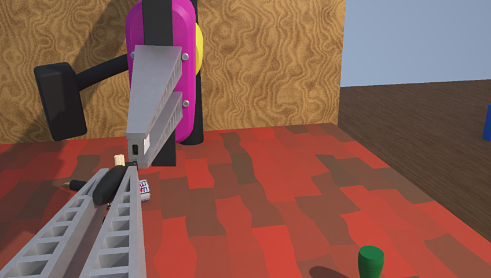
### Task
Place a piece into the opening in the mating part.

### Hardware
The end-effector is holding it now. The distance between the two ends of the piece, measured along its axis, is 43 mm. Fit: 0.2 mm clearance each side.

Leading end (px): [135, 165]
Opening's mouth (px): [135, 149]
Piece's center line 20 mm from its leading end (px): [120, 178]
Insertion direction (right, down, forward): [-0.10, -0.23, 0.97]
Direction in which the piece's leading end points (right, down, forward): [0.03, -0.19, 0.98]
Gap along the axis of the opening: 4.4 mm
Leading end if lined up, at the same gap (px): [133, 152]
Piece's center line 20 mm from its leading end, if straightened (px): [126, 180]
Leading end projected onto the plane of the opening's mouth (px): [137, 162]

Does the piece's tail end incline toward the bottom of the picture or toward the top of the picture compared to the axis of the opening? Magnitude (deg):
3° up

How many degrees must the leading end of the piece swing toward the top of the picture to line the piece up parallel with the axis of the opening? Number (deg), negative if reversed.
3

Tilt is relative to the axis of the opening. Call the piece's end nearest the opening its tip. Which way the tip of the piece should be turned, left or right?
It should be turned to the left.

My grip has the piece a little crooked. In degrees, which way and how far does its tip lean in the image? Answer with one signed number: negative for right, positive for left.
-7°

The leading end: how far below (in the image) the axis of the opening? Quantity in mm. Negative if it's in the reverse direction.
6.0

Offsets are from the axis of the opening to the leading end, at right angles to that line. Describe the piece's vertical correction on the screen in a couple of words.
Move it up
